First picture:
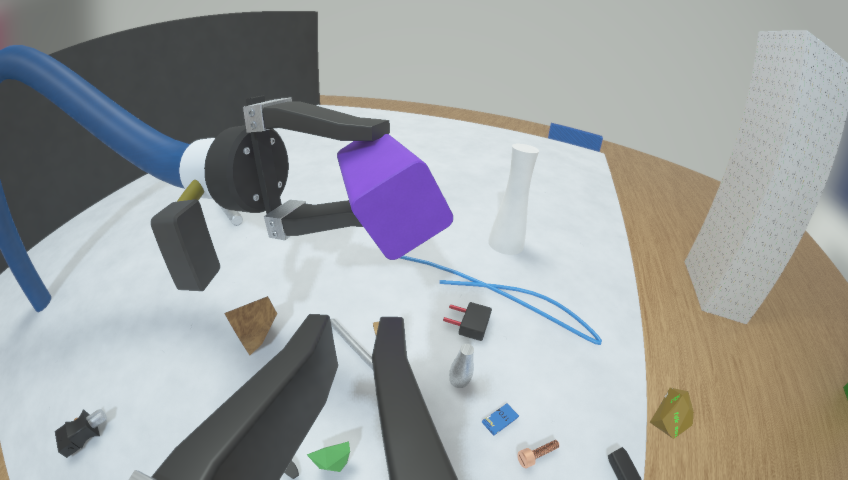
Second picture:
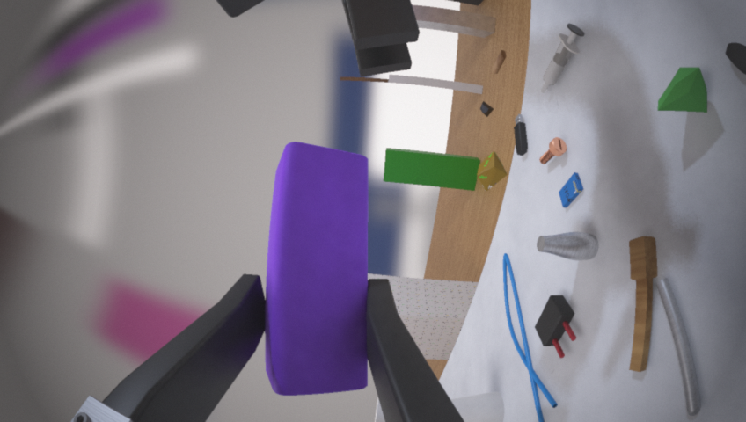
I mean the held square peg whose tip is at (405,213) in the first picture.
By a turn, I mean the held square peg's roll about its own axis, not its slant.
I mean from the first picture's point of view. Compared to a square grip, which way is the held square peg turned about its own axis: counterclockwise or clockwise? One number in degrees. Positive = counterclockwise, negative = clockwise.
26
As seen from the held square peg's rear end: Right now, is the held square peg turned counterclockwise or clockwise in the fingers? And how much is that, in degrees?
26° clockwise
